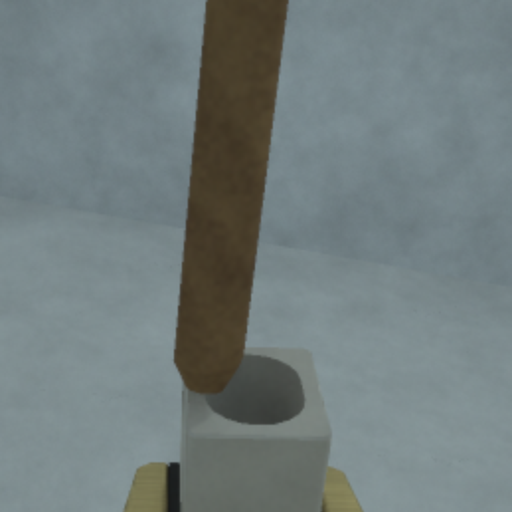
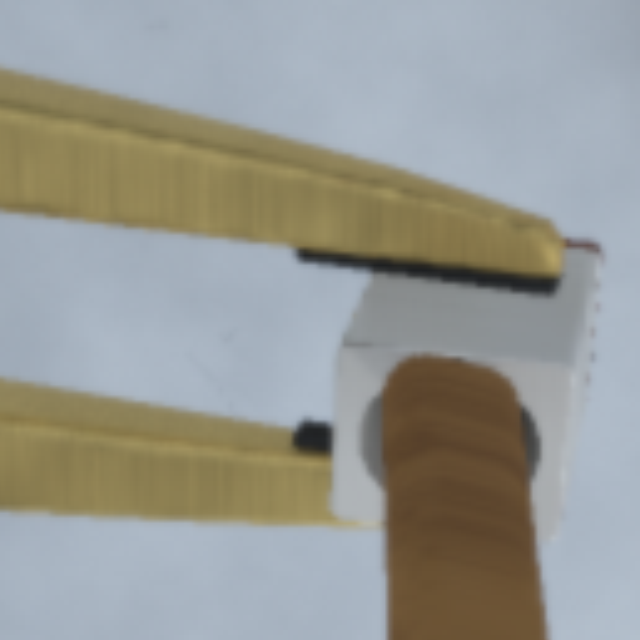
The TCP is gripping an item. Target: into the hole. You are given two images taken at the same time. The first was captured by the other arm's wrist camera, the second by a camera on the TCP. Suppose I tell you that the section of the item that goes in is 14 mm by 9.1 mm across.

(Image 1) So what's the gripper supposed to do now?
Swing the item's tail end 3 degrees left and 10 degrees to the near side, pivoting on its leading end. Roll it 13 degrees counterclockwise, as seen from its tail end. Move the item 6.7 mm right. Then guide it straight in.

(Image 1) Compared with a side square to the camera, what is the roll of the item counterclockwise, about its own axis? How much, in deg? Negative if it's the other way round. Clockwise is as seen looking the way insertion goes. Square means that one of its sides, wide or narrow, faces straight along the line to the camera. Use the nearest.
-8
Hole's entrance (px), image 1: [253, 387]
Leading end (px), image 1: [206, 382]
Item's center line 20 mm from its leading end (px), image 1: [221, 241]
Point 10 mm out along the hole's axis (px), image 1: [259, 324]
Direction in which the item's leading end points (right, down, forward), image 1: [-0.09, 0.90, 0.43]
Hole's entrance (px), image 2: [449, 445]
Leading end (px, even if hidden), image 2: [449, 384]
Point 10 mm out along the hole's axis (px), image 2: [436, 484]
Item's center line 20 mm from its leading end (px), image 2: [456, 476]
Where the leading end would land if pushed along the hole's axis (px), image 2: [450, 382]
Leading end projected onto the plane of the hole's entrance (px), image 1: [206, 387]

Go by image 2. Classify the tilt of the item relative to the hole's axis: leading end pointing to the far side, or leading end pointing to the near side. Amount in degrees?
1 degree to the near side

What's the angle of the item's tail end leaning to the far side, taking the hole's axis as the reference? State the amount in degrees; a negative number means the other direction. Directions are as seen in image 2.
1

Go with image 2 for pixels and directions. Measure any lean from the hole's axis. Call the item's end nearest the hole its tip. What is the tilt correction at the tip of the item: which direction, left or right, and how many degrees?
Right, 10°
